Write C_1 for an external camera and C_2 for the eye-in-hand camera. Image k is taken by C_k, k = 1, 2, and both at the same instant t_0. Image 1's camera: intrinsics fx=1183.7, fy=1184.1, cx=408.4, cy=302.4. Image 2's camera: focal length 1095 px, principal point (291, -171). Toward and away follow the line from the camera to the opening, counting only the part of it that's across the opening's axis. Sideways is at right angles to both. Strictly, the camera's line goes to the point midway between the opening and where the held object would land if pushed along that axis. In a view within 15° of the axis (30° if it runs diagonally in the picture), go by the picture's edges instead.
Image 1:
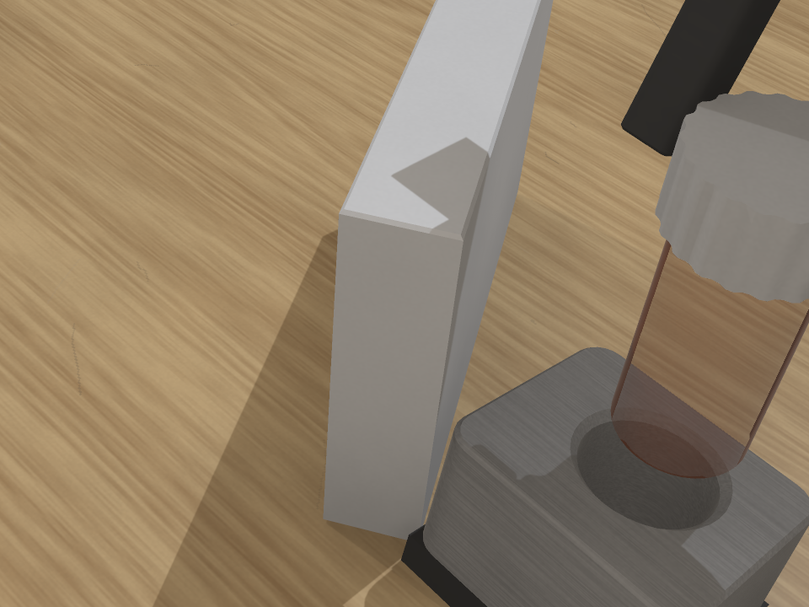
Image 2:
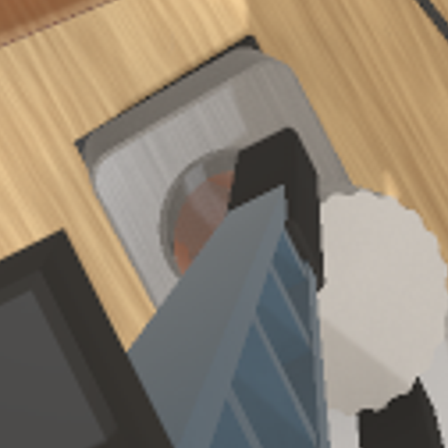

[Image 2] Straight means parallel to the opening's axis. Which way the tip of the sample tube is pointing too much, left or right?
It points too much to the left.
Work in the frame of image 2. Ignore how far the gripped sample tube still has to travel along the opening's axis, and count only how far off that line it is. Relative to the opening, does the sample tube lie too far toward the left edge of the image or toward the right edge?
It lies too far toward the left edge.
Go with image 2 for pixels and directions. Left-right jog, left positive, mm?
-1.7 mm
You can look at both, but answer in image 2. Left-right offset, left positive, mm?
1.7 mm
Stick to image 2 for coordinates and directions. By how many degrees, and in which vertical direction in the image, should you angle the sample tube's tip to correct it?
5° up
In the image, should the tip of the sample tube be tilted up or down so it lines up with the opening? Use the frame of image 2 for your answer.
up
